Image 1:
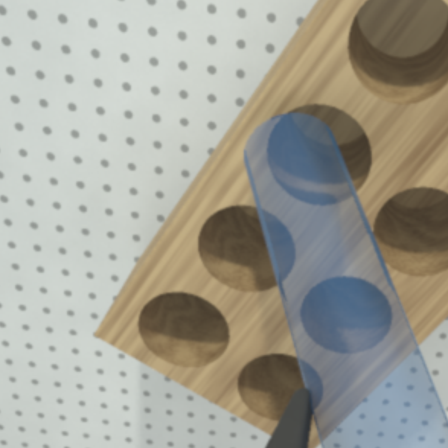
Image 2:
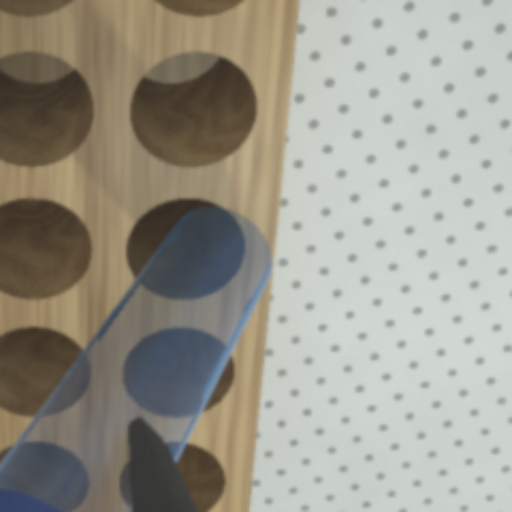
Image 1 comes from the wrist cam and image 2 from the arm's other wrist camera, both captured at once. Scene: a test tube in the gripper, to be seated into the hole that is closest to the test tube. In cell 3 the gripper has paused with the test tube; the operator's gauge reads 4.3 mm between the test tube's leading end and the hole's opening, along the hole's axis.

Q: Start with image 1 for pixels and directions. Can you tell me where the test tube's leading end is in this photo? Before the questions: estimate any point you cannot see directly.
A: (289, 151)
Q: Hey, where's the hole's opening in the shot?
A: (319, 156)
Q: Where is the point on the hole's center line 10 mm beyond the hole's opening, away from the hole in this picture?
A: (316, 171)
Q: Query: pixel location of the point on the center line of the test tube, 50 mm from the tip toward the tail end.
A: (339, 298)
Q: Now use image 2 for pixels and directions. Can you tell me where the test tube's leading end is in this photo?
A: (220, 253)
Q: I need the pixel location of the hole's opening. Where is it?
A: (185, 250)
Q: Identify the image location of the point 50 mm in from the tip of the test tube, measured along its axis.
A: (141, 382)
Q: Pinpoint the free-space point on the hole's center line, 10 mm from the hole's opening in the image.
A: (190, 275)
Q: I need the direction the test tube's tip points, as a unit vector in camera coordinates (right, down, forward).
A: [0.41, -0.34, 0.85]
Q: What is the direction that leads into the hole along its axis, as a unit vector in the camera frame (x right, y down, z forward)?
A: [0.01, -0.42, 0.91]
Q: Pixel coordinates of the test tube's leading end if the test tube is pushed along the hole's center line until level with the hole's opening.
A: (218, 242)
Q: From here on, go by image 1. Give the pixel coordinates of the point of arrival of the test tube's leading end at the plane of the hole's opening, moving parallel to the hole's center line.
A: (291, 145)
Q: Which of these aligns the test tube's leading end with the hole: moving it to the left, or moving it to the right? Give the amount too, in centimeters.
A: right, 0.73 cm
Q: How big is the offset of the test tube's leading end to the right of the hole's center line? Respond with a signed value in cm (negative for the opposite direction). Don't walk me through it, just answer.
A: -0.73
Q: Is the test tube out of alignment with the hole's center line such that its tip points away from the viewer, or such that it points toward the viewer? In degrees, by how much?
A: toward, 11°
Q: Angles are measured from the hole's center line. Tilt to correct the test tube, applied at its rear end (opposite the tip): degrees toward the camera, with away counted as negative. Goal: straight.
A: 11°
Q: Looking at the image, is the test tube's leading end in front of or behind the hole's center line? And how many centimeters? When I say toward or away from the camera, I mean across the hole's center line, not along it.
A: in front, 0.06 cm
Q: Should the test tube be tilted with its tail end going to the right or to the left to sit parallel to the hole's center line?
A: left
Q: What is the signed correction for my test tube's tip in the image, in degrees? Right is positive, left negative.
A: 21°
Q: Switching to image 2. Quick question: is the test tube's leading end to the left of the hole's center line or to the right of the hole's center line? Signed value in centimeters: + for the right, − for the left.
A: 0.74
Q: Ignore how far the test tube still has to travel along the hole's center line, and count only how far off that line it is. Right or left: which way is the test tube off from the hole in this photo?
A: It's off to the right.
